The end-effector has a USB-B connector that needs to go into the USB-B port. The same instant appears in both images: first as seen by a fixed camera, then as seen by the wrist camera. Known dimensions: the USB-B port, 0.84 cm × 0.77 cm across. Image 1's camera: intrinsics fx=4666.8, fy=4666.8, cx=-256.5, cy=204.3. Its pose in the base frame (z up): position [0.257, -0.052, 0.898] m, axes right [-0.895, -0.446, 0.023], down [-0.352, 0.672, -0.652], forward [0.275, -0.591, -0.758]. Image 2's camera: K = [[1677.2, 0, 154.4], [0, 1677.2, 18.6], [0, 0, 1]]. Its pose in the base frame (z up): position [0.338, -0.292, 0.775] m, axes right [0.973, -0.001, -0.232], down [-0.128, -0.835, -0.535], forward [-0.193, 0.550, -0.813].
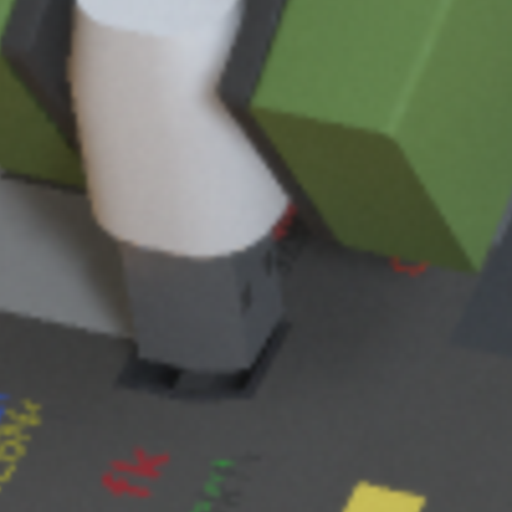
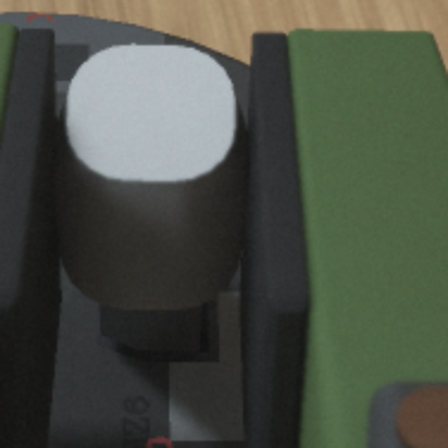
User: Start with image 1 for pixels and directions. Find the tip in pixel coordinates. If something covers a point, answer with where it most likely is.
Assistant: (215, 331)
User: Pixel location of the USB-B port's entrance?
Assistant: (207, 347)
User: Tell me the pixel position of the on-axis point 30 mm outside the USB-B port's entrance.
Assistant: (149, 6)
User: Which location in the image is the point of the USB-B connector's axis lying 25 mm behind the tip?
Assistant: (171, 42)
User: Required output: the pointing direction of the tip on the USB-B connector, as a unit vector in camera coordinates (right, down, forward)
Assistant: [0.18, 0.73, 0.66]
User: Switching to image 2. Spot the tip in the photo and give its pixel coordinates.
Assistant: (150, 301)
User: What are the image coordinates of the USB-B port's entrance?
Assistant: (157, 300)
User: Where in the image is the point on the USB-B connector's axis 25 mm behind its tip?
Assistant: (151, 147)
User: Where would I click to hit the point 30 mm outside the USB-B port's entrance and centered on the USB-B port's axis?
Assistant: (158, 99)
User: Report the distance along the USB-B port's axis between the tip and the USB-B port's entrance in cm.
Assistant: 0.1 cm
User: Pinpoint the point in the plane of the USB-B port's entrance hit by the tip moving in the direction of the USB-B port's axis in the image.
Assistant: (150, 307)
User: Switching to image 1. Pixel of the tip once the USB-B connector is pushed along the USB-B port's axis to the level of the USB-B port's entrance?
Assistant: (217, 343)
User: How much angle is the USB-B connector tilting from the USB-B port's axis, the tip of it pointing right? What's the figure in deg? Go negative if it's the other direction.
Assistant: -0.7
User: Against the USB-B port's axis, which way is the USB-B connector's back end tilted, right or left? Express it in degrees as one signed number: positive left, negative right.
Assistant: -0.7
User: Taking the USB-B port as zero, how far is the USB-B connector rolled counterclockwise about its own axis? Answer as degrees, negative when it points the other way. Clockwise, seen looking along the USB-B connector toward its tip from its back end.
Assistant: -1.2
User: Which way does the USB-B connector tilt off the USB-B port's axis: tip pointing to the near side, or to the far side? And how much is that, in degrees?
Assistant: Near side, 1.4°
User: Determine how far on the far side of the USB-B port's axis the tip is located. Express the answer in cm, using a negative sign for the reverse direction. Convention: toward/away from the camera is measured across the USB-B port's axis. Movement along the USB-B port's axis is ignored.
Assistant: 0.0
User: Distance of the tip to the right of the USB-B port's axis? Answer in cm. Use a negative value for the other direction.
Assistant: +0.1
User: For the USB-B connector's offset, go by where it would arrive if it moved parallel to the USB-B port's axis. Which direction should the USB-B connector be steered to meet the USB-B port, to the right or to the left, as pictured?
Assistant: It should be steered to the left.
